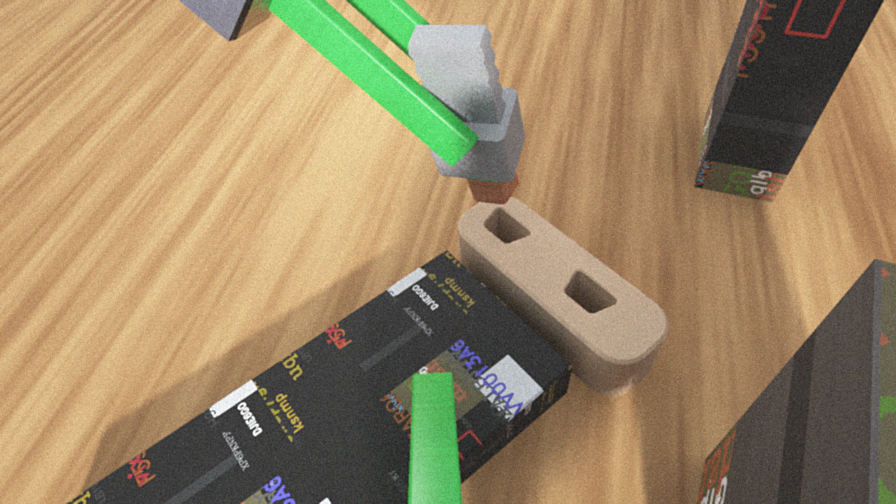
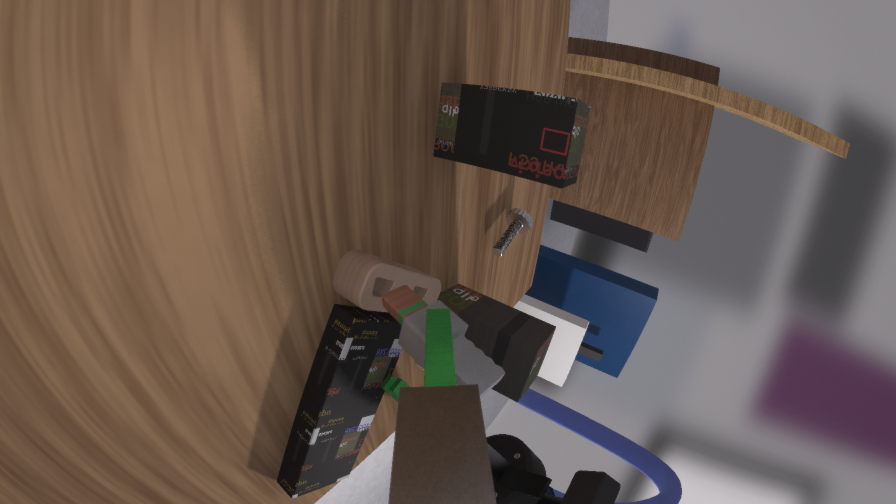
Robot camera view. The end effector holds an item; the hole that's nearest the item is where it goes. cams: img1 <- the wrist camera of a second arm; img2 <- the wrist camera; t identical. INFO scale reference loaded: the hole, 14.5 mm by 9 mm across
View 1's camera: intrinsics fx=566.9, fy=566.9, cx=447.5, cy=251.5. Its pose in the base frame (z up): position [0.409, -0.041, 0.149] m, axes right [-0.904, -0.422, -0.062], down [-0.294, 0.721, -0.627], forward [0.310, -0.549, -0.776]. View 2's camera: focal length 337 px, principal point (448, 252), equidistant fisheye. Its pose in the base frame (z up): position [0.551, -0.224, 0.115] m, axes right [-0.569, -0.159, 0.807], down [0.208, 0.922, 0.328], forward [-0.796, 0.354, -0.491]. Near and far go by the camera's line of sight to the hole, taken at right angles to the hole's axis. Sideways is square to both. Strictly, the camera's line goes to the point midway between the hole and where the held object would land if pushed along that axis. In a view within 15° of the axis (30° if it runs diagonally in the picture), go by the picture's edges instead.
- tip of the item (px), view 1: (493, 191)
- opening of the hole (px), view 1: (505, 226)
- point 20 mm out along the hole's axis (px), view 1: (506, 178)
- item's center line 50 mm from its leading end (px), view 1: (454, 62)
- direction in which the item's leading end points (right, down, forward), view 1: [0.24, 0.48, 0.85]
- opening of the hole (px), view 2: (382, 288)
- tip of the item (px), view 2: (392, 296)
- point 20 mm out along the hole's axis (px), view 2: (415, 305)
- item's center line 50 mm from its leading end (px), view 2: (476, 374)
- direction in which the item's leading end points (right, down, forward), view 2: [-0.70, -0.54, 0.47]
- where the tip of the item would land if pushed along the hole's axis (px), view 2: (375, 286)
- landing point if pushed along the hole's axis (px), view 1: (493, 216)
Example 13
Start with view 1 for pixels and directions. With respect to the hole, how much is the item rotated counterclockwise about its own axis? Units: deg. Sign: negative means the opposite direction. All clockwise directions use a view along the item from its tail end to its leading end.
33
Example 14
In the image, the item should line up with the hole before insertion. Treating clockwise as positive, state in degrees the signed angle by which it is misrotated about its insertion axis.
-33°
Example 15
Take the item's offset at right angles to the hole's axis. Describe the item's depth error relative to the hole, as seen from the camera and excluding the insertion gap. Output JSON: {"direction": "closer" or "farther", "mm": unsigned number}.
{"direction": "farther", "mm": 4.1}
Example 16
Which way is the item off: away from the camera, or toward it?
away
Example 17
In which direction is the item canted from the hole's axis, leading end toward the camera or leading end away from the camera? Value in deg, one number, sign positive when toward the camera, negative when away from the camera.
-10
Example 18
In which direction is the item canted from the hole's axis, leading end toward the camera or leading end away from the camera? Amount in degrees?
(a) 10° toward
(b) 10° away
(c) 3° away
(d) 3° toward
b
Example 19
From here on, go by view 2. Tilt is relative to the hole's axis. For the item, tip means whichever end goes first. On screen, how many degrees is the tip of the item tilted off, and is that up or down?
13°, up
